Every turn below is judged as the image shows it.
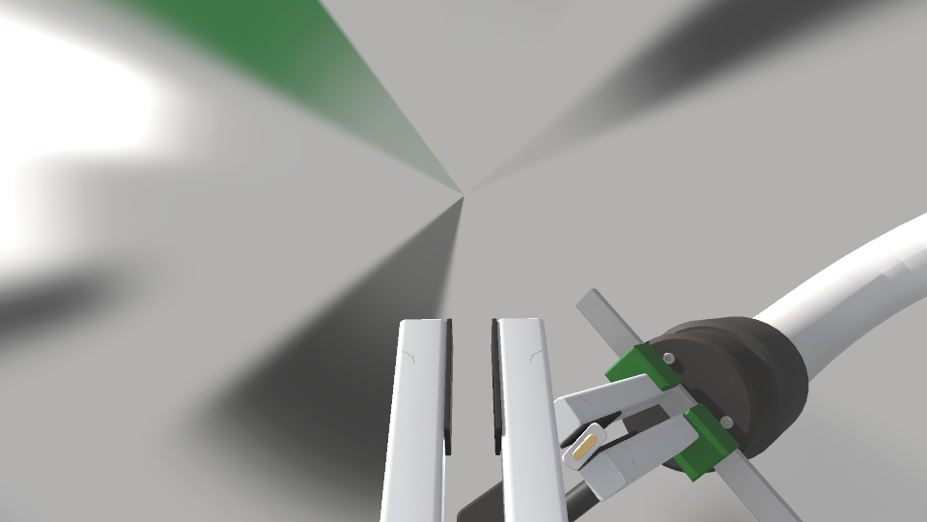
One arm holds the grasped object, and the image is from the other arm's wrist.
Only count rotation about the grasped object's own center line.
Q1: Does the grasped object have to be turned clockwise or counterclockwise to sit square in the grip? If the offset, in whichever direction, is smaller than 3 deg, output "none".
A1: Clockwise
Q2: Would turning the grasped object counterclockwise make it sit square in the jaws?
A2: No
